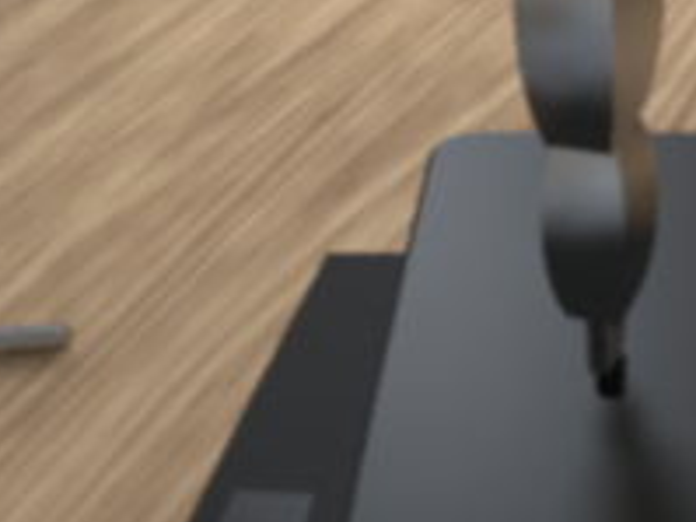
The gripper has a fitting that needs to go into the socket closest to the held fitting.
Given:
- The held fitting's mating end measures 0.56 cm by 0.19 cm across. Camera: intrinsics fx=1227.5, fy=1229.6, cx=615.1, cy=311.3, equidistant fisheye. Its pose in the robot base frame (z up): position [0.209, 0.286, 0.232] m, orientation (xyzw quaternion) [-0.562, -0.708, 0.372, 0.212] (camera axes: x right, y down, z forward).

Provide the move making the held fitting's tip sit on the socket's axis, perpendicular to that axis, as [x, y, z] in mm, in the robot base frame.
[-0.9, 0.1, -0.1]
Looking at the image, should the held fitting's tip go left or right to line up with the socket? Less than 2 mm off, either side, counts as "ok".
ok
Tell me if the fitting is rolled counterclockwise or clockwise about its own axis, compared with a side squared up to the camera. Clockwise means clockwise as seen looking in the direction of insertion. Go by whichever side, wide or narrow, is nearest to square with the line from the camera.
clockwise
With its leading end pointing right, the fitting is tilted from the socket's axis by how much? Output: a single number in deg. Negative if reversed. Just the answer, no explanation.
1
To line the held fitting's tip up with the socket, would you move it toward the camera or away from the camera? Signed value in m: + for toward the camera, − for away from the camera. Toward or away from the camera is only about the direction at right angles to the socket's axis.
-0.001
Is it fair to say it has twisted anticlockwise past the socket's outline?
No
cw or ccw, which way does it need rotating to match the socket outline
ccw
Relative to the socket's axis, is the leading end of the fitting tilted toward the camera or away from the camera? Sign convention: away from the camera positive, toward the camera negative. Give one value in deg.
0
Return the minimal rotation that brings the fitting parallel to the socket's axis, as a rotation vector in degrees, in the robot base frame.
[-1, 0, 0]
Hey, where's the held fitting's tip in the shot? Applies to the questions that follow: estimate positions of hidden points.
[606, 355]
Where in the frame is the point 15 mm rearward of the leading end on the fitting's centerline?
[600, 198]
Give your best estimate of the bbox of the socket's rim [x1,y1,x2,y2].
[597, 350, 624, 396]
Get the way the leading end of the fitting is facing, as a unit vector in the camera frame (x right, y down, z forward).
[0.03, 0.79, 0.61]
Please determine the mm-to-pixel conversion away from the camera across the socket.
7.8
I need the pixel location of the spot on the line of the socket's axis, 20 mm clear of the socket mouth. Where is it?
[610, 165]
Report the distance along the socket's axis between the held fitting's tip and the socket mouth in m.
0.003 m
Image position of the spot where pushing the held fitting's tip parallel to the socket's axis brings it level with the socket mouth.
[606, 380]
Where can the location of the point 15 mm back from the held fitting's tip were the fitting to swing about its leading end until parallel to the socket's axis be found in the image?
[605, 198]
